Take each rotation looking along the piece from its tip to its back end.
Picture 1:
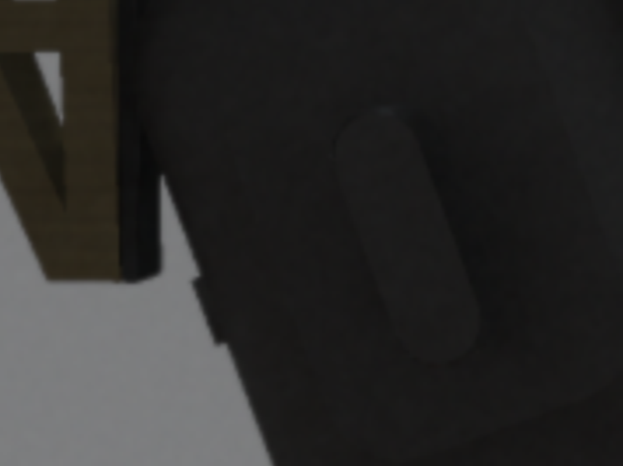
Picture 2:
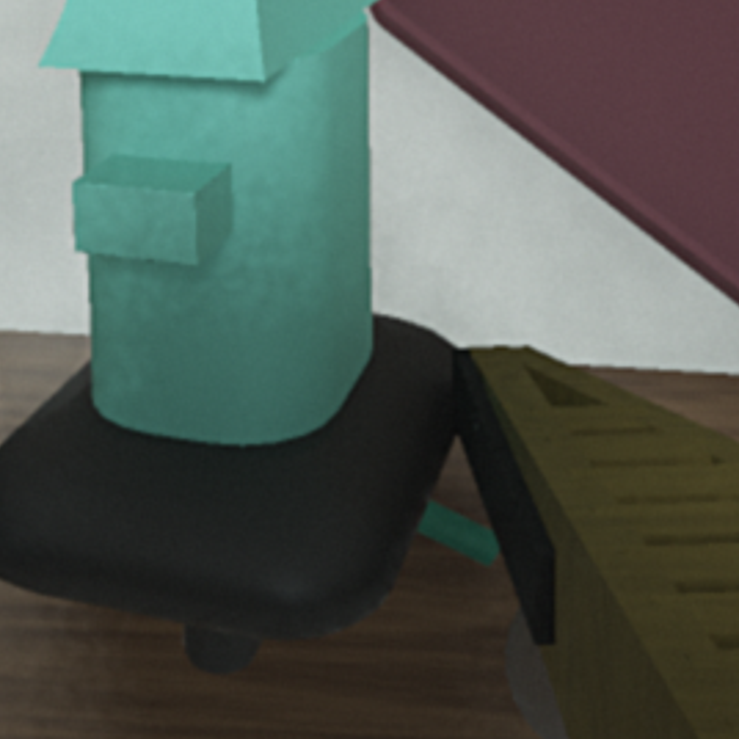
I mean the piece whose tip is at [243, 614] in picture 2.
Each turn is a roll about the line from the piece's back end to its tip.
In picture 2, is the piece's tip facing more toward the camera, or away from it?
Away
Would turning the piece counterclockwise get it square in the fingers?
No
